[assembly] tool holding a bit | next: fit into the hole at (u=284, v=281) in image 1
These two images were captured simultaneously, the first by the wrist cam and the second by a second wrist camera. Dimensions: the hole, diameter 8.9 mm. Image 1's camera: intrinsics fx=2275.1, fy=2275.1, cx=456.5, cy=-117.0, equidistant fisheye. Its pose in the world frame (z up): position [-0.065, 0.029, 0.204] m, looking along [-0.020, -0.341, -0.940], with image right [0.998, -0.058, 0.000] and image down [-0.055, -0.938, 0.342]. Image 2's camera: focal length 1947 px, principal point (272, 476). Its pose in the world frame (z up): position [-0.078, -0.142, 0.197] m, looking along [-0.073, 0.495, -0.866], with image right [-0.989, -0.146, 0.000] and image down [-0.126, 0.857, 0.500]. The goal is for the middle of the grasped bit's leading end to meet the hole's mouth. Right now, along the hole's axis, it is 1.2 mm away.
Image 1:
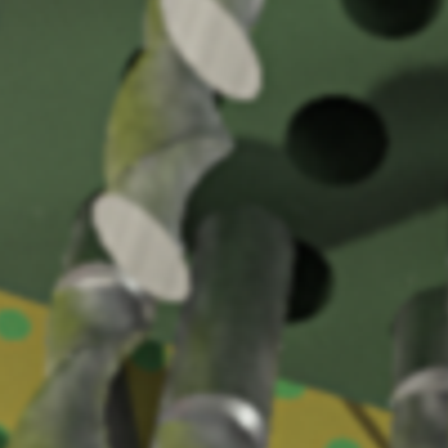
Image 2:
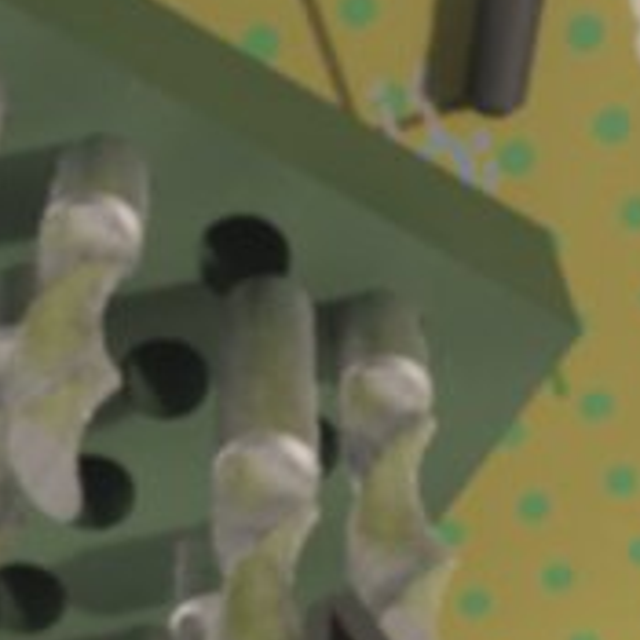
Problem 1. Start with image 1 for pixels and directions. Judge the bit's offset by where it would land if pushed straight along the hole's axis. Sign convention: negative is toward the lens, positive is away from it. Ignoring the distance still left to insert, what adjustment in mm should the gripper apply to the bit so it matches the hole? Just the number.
3.9
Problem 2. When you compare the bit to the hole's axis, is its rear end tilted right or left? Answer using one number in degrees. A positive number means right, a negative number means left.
0
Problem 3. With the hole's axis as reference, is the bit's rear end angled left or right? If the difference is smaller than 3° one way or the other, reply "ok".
ok
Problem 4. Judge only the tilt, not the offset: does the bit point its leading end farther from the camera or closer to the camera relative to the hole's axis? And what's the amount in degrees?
0°
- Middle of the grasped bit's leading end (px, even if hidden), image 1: (245, 243)
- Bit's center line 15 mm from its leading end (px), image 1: (229, 332)
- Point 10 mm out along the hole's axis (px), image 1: (276, 340)
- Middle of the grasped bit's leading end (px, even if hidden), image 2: (266, 313)
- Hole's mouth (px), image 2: (242, 258)
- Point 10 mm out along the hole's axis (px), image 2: (241, 303)
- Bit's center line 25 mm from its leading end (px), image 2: (266, 443)
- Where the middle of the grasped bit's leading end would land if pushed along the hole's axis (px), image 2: (266, 308)
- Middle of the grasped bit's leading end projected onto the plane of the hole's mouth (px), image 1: (246, 236)
